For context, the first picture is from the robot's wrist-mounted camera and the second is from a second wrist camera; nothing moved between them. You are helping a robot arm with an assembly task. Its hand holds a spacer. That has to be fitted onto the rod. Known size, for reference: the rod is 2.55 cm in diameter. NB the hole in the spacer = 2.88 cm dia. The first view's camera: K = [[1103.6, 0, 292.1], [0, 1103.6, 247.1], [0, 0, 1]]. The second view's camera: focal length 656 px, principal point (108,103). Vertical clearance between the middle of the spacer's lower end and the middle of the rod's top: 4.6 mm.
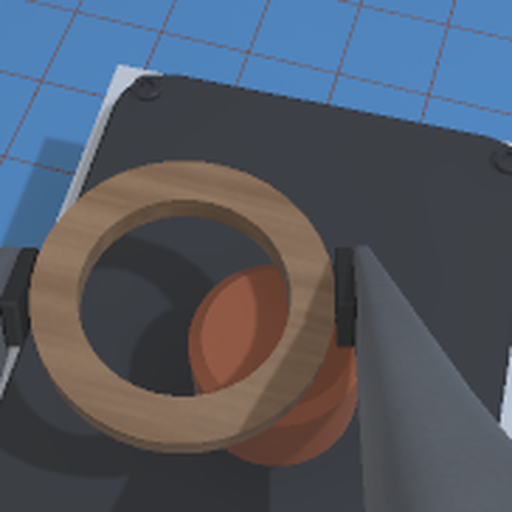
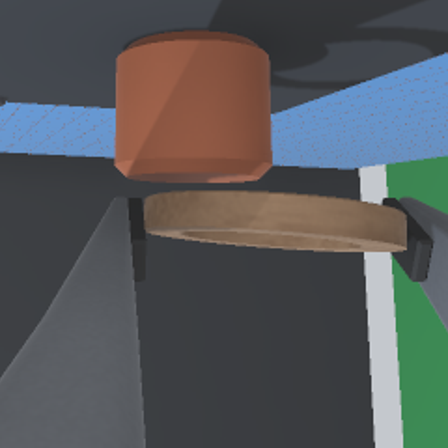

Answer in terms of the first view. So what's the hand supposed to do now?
Tilt the spacer's back end 4° to the left and 4° further from the camera, pivoting on its leading end. Shift the spacer 12.6 mm to the right and 3.2 mm nearer to the camera. Then push it straight on.
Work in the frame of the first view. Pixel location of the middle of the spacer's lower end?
(185,308)
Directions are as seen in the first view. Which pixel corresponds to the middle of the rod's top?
(277,336)
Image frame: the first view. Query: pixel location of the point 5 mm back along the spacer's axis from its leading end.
(184,294)
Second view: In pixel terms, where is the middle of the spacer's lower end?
(269,208)
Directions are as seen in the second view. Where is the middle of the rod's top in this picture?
(192,178)
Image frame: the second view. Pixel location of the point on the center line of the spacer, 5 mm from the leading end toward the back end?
(268,239)
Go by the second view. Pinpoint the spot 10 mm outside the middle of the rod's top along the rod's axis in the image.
(193,240)
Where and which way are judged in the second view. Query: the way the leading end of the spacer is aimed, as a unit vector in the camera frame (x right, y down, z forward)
[0.09, -0.96, 0.25]
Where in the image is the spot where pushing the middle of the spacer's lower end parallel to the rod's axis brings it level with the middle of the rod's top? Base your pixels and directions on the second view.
(268,180)
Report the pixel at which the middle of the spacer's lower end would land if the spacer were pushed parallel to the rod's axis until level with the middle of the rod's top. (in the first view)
(187,322)
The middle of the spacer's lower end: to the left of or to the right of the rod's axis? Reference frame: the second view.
Right
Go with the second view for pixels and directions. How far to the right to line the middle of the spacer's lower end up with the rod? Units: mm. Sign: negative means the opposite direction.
-12.3
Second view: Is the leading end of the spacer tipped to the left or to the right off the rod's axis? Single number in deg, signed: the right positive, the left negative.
3
